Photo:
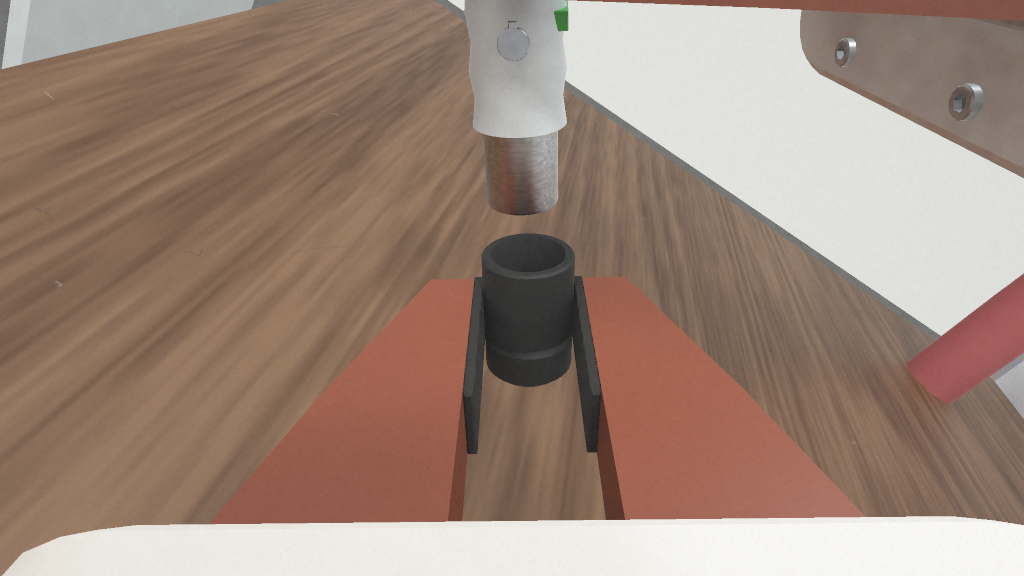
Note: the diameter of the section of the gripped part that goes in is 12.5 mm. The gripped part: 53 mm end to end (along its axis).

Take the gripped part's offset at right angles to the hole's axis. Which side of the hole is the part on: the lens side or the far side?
the far side
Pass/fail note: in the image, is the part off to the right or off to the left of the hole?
Off to the left
